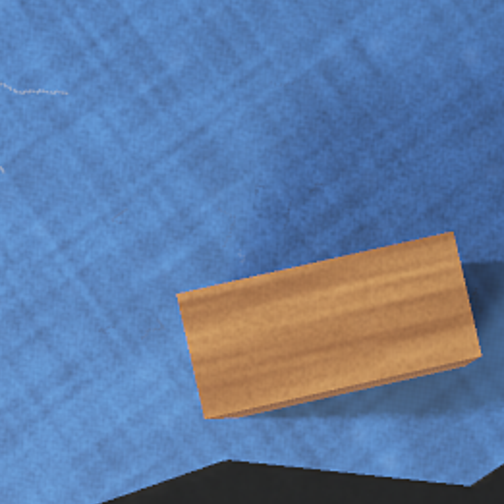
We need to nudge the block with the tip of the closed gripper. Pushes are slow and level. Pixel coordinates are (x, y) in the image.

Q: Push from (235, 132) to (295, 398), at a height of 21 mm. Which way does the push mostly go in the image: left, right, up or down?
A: down

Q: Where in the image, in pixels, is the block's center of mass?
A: (334, 333)

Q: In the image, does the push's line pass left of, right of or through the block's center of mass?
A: Left of it

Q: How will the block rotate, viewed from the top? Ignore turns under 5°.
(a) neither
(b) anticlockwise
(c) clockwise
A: b
